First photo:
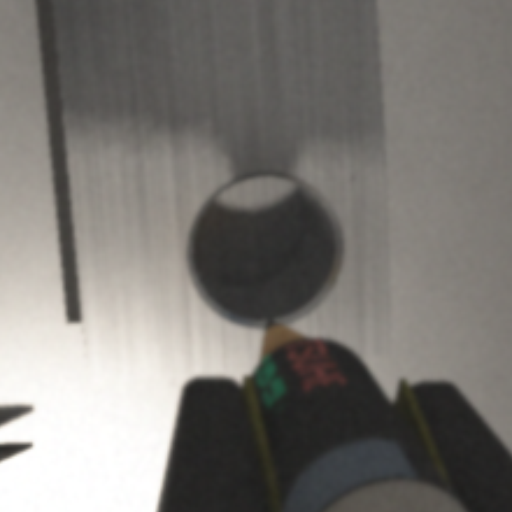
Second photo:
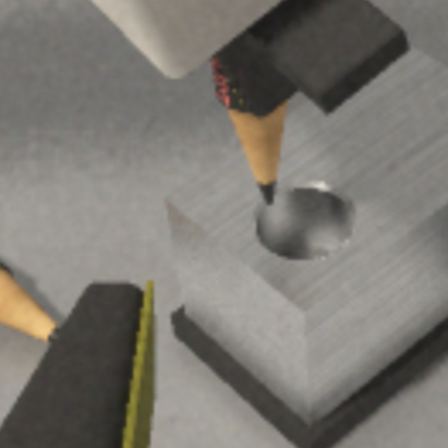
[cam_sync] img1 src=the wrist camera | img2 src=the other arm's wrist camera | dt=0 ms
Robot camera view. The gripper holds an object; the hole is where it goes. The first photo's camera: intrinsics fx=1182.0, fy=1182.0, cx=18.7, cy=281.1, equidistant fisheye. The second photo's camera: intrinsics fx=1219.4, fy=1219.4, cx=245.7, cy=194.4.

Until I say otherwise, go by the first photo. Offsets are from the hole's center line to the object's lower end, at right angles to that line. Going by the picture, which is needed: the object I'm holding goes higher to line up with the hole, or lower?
higher
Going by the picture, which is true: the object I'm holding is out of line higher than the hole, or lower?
lower
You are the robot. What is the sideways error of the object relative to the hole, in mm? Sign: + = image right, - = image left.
-0.8 mm
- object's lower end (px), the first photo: (271, 325)
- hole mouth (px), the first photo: (266, 251)
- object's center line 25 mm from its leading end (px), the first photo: (296, 376)
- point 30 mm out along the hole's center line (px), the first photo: (305, 299)
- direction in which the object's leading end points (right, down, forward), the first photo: [0.07, -0.24, 0.97]
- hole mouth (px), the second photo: (304, 219)
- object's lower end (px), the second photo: (269, 203)
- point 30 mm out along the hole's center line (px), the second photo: (298, 130)
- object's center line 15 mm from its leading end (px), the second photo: (263, 156)
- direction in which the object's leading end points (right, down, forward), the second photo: [0.10, 0.71, 0.70]
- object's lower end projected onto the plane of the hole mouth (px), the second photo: (272, 235)
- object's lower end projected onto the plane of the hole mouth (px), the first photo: (258, 305)
